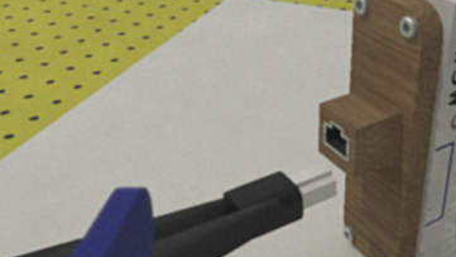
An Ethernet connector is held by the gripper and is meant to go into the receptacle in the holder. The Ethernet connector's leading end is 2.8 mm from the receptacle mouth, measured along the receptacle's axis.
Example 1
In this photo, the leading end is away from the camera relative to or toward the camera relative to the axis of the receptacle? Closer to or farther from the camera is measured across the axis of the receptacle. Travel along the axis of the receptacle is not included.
Away

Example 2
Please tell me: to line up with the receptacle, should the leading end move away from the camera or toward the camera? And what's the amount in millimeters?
Toward, 10.1 mm

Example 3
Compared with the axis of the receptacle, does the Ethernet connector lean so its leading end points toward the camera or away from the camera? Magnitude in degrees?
Toward, 3°

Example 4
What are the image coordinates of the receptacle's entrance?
(336, 141)

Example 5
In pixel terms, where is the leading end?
(328, 179)

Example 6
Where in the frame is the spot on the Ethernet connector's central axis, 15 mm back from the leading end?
(291, 194)

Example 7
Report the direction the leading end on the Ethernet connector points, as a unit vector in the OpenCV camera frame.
[0.85, -0.29, 0.43]

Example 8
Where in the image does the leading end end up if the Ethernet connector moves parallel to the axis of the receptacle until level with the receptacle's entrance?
(334, 177)

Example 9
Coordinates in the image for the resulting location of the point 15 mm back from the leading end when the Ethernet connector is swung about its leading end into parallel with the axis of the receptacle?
(292, 194)
